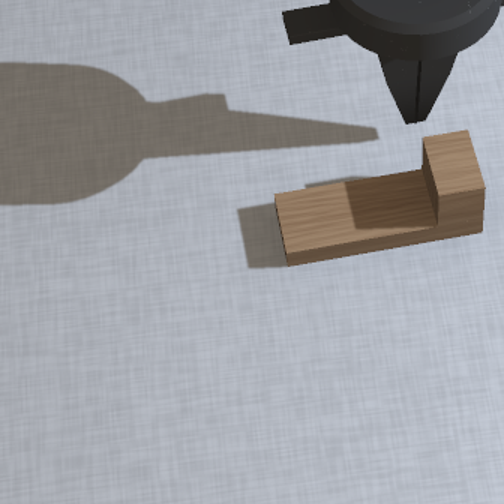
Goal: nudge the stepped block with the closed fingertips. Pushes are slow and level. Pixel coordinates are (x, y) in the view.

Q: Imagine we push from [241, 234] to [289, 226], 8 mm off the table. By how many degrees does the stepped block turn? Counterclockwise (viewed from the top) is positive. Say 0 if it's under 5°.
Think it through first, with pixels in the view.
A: In the view, it goes mostly right.
The center of mass is at [403, 201]. Projected to the push's height, it's at [403, 206].
The push's line passes through the center of mass.
Pushing right, through the center of mass, slides it with almost no turn.
Answer: 0
